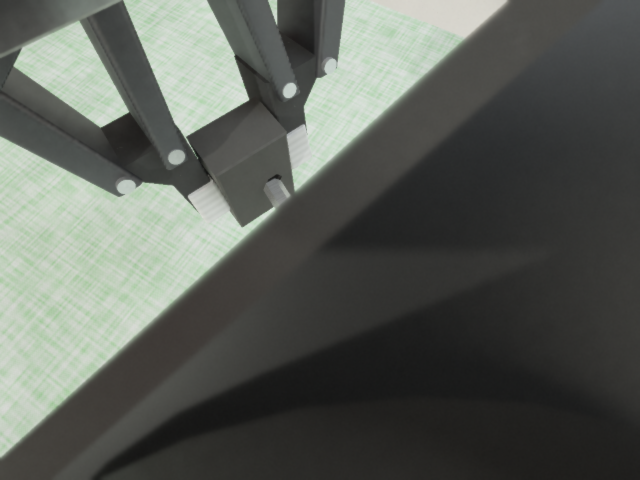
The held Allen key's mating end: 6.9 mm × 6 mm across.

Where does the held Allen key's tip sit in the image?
(271, 184)
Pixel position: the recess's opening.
(273, 181)
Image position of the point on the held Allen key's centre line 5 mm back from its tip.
(278, 195)
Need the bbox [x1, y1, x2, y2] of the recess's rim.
[265, 174, 281, 188]
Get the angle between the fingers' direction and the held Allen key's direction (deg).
62.8°
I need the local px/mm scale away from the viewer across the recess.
1.4
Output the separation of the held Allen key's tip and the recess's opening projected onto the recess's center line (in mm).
0.5 mm
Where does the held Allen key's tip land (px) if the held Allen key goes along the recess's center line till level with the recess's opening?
(270, 183)
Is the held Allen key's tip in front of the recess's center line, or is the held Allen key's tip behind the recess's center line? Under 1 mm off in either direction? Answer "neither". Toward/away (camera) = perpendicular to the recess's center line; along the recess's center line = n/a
neither
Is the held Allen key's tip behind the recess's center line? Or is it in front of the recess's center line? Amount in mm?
In front, 0.3 mm
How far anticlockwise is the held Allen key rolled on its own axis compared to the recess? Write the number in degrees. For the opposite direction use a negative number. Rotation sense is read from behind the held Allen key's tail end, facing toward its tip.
3.6
